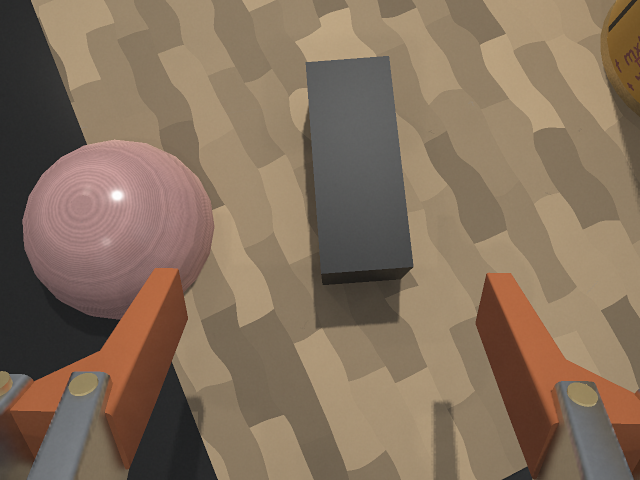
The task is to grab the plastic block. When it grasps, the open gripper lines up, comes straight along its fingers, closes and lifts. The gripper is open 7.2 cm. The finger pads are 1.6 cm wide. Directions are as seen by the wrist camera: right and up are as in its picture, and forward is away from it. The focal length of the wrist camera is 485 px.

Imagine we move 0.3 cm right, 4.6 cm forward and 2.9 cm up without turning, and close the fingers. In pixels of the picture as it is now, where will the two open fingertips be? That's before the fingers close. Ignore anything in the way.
(230, 194) and (444, 196)

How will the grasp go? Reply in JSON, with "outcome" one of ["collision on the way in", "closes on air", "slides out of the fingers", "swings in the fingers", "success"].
{"outcome": "success"}
